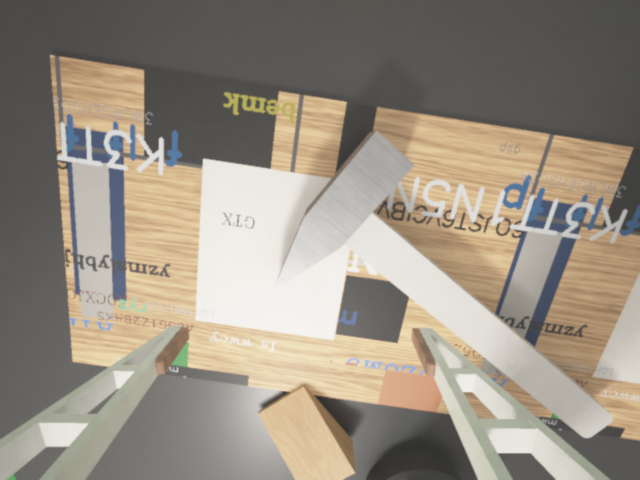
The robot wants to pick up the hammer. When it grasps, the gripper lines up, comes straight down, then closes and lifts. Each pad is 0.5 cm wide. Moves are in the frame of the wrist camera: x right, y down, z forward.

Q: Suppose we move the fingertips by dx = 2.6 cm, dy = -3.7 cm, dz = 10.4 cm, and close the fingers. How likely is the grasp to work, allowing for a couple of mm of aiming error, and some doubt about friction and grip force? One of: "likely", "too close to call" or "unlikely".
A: too close to call

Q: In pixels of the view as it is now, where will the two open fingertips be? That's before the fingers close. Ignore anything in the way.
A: (288, 234) and (407, 233)

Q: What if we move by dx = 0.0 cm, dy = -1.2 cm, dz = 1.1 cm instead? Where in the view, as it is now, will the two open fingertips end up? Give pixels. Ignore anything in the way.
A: (199, 293) and (403, 294)

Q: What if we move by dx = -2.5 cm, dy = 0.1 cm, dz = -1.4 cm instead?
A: (96, 346) and (345, 348)
